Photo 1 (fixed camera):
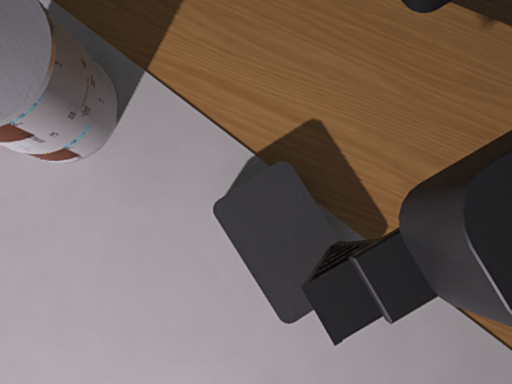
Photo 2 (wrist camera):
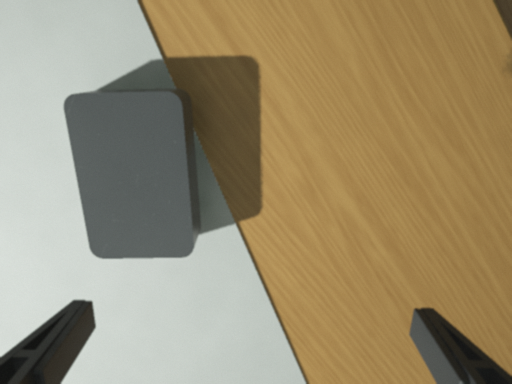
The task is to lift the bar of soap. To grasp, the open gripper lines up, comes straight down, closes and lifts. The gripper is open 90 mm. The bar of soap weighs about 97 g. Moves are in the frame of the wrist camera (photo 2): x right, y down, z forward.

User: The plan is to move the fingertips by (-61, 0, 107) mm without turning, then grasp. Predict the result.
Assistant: A finger catches its edge, and pushes it aside.

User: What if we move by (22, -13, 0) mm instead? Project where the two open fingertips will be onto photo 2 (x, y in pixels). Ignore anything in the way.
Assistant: (172, 266) and (488, 273)

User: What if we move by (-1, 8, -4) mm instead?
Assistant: (84, 348) and (412, 355)
